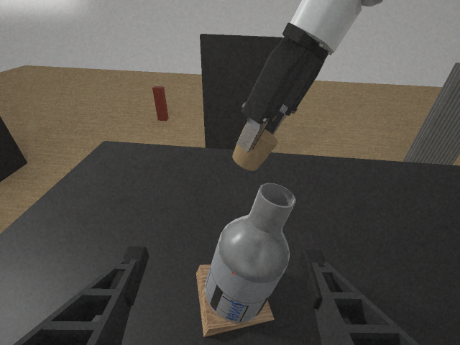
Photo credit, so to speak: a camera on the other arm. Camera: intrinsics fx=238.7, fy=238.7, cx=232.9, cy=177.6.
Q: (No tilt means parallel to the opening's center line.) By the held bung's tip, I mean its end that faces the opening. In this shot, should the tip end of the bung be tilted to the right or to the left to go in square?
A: It should be tilted to the right.
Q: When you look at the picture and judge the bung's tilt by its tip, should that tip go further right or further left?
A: The tip should go further right.
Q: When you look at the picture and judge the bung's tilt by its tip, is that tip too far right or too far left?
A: The tip is too far left.
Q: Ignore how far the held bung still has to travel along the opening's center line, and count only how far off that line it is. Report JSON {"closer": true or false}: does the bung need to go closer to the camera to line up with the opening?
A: {"closer": true}
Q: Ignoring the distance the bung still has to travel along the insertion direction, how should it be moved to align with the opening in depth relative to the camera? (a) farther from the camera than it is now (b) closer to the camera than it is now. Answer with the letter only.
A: b
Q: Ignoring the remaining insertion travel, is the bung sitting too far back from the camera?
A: Yes.
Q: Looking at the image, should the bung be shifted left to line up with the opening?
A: No
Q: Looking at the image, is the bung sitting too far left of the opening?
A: Yes
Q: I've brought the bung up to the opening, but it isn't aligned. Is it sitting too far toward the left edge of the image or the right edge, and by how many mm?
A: The left edge, 34.9 mm
